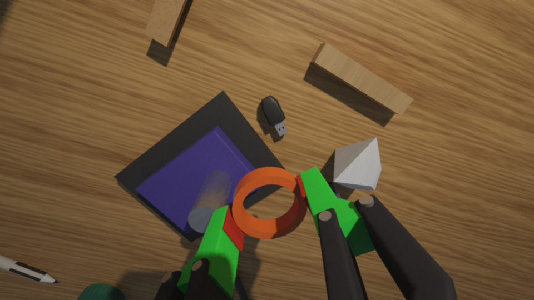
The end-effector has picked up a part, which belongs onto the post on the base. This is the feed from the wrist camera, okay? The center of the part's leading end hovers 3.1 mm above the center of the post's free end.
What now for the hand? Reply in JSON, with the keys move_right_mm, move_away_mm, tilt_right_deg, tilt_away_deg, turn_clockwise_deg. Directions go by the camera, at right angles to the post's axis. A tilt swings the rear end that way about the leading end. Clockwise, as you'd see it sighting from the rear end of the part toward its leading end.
{"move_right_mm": -35.0, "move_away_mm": 25.3, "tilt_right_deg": -3, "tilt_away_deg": 3, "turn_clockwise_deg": 0}
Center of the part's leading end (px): (268, 198)
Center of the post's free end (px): (205, 220)
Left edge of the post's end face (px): (187, 218)
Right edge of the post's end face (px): (222, 222)
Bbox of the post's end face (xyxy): [187, 206, 222, 233]
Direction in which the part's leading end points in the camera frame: [-0.09, -0.36, 0.93]
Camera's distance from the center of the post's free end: 14.4 cm
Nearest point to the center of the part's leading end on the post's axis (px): (203, 224)
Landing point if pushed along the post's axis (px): (268, 194)
